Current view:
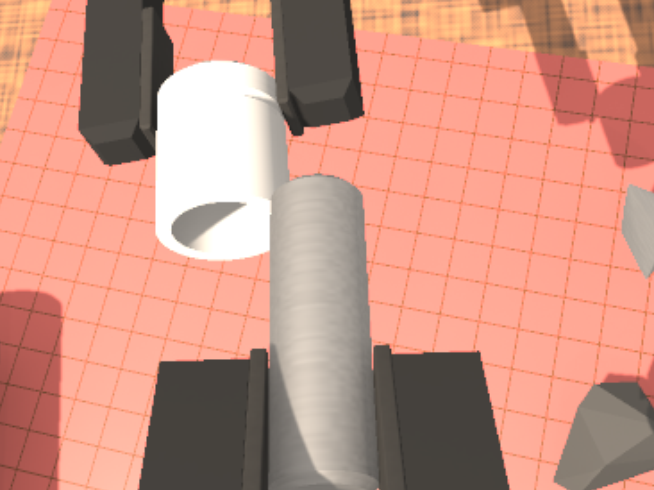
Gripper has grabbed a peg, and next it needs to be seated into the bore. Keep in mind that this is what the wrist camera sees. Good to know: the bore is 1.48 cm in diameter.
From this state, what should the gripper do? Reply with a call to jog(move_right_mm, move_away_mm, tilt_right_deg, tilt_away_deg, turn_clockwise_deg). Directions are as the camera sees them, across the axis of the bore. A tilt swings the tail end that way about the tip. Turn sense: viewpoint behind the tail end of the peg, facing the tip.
jog(-12.3, 16.8, 3, 1, 0)
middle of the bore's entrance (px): (224, 228)
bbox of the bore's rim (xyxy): [171, 201, 277, 253]
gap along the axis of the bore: 5.4 mm
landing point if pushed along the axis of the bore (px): (313, 158)
